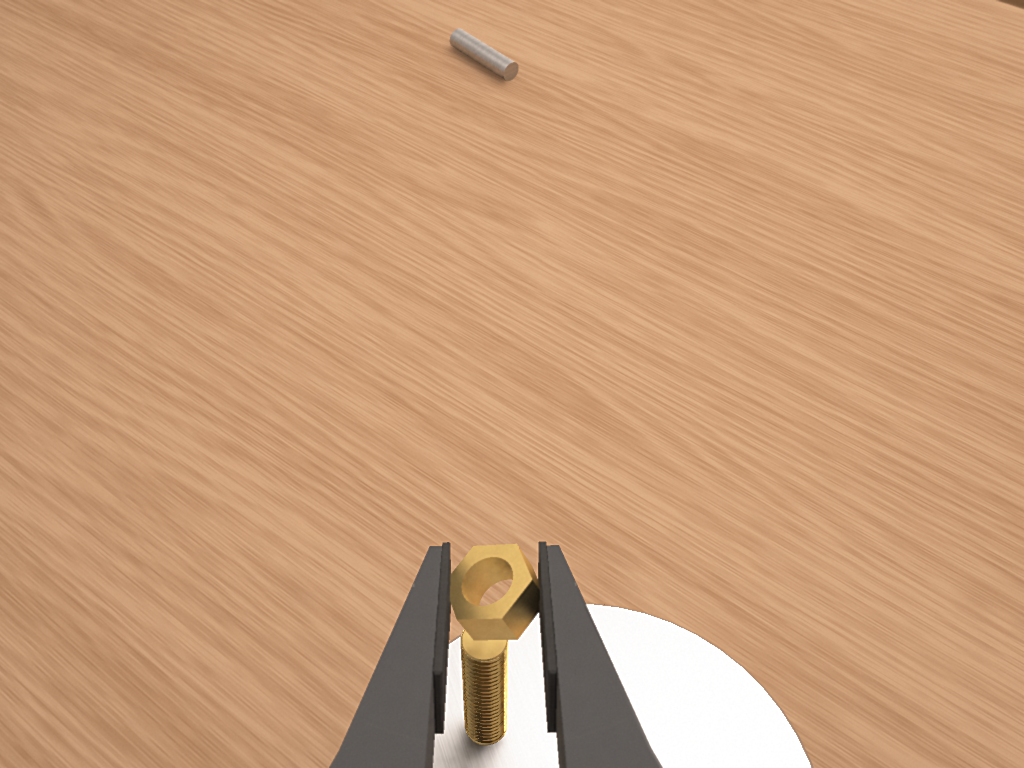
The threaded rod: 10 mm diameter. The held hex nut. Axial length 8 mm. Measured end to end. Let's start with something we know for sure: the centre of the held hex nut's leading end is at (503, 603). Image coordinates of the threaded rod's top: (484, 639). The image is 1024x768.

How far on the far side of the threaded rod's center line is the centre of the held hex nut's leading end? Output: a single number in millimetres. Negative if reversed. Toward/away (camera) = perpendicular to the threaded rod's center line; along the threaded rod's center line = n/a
-0.6
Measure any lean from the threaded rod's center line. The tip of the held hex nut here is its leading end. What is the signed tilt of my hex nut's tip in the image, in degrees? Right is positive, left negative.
22°
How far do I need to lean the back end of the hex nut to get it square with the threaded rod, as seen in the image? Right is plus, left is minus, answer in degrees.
22°
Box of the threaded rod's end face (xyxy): [461, 619, 507, 660]
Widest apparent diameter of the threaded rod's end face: 47 px
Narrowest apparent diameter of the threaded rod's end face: 41 px
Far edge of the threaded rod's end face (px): (484, 619)
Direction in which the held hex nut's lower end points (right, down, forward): [0.37, 0.63, 0.68]
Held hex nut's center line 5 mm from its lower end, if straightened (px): (504, 589)
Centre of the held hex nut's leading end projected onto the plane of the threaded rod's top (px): (503, 642)
